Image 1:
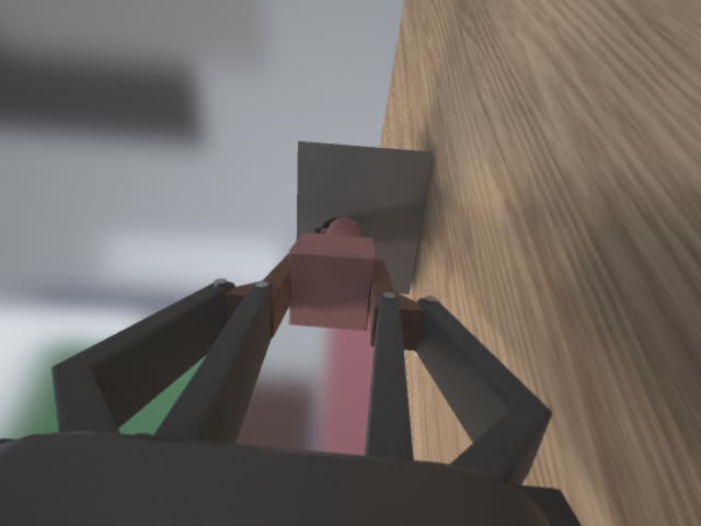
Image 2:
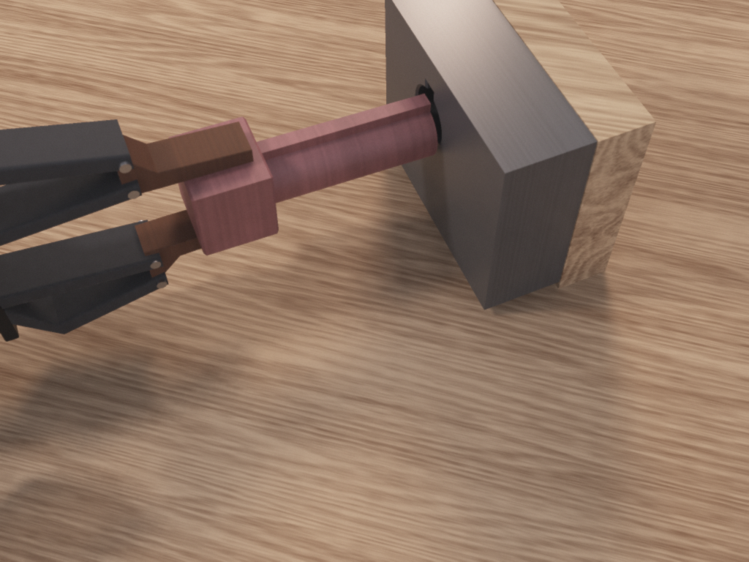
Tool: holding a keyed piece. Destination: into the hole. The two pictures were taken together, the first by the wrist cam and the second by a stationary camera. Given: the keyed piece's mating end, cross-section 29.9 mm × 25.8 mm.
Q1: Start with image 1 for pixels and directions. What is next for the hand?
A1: Swing the keyed piece's rear end 3° to the right, pivoting on its tip. Shift the keyed piece 5.0 mm to the left and 1.2 mm toward the bottom of the picture. Then push it straight in.
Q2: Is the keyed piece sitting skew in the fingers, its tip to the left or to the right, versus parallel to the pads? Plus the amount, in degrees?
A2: 0°
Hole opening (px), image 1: (337, 234)
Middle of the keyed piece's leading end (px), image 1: (344, 233)
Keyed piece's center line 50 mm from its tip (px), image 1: (339, 252)
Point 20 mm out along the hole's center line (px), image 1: (337, 241)
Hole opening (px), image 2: (428, 115)
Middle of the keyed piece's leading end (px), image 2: (425, 126)
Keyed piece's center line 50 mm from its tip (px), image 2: (318, 158)
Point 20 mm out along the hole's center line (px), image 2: (386, 129)
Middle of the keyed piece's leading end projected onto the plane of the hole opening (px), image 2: (429, 125)
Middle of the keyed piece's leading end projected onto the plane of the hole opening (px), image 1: (344, 233)
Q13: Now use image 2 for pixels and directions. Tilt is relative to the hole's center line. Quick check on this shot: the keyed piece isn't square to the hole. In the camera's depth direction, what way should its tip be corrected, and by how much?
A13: Toward the camera, 2°
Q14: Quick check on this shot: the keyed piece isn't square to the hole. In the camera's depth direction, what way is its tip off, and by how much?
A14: Away from the camera, 2°
